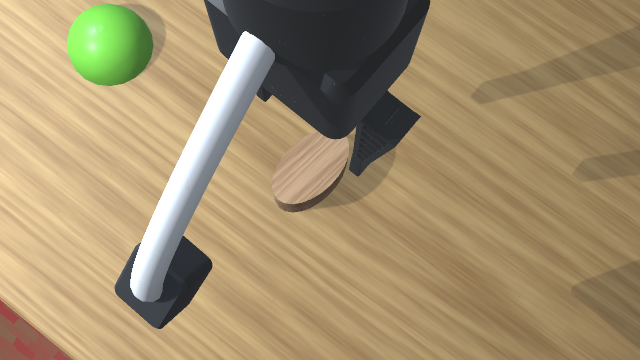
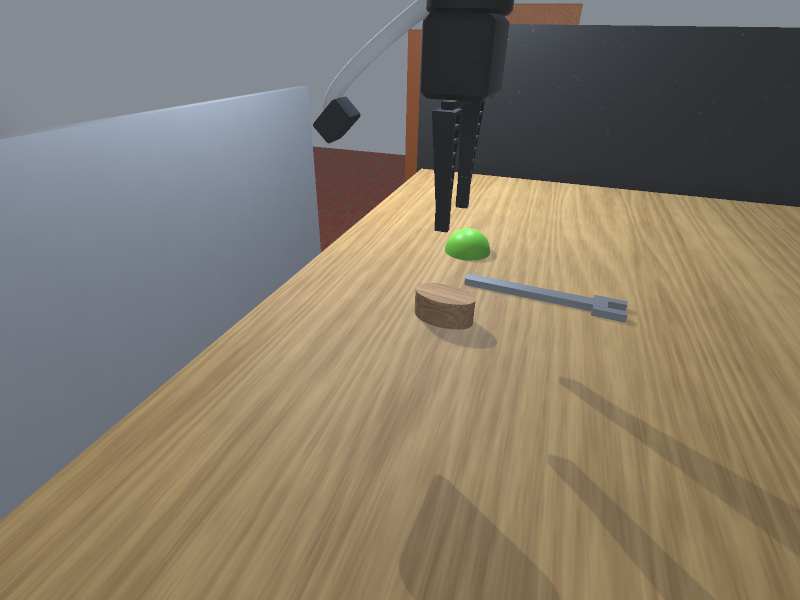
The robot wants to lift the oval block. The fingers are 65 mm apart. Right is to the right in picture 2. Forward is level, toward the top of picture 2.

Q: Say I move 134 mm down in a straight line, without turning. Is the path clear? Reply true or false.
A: false
